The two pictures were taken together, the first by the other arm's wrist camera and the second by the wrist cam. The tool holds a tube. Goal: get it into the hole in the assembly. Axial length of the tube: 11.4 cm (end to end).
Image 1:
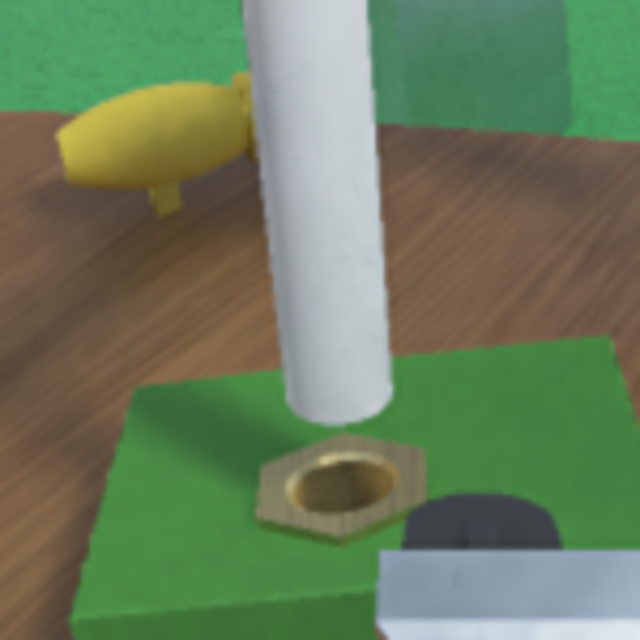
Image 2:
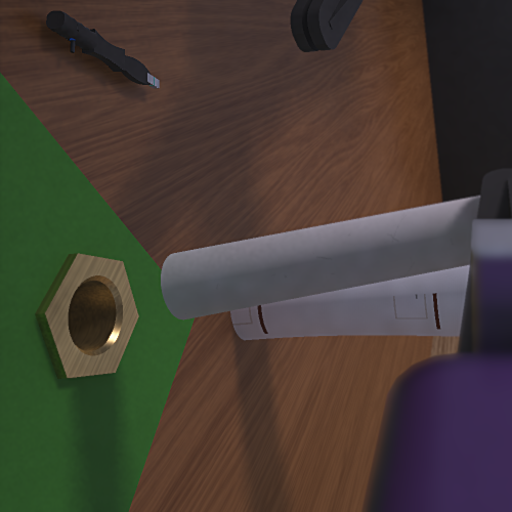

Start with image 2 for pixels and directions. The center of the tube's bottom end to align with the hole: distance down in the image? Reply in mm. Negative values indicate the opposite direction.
6.0

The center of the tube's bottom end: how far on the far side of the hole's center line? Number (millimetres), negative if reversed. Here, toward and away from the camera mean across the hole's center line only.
1.3

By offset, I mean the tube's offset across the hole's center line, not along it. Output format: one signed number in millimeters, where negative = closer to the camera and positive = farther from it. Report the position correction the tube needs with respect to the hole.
-1.3

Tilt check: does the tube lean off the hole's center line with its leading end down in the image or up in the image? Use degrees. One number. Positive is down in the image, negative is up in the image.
7

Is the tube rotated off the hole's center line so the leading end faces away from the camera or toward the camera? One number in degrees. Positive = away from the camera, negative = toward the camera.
-1

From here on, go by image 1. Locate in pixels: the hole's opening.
[342, 481]

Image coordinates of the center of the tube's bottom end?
[339, 393]

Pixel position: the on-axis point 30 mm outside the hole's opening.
[319, 334]

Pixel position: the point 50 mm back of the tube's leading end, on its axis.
[315, 124]

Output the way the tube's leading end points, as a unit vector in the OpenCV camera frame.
[0.04, 0.77, 0.63]

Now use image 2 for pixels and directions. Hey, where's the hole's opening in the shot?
[97, 315]

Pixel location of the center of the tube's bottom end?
[180, 286]

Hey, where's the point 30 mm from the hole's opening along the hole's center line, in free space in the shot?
[210, 306]

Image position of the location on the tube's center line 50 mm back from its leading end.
[364, 251]

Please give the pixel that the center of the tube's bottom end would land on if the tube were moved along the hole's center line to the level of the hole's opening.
[101, 292]

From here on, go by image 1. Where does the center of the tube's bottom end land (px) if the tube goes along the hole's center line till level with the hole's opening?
[354, 497]

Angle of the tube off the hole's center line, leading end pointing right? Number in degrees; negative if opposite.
-3
